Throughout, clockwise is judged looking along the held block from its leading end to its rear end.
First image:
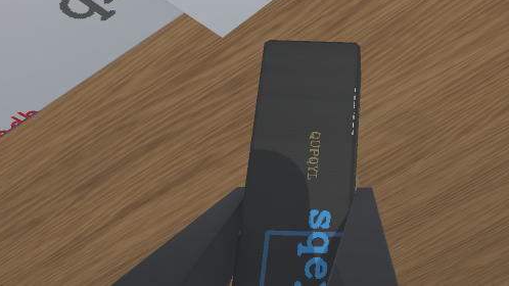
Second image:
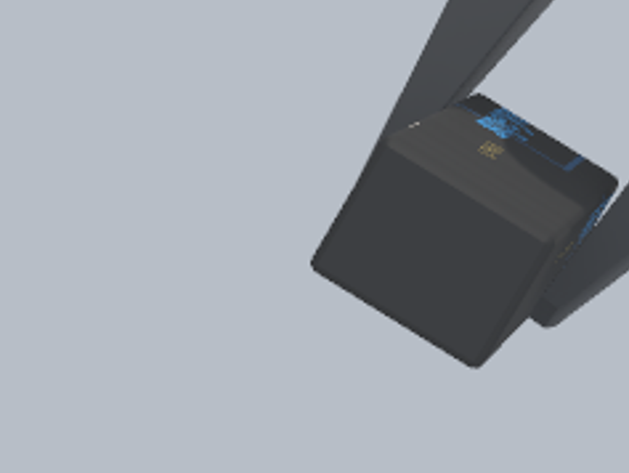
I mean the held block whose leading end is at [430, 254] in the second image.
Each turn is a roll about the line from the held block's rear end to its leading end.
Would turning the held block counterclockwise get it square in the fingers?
no
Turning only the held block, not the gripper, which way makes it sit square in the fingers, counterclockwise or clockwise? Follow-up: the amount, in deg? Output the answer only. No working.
clockwise, 5 deg
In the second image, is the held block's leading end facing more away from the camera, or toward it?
toward
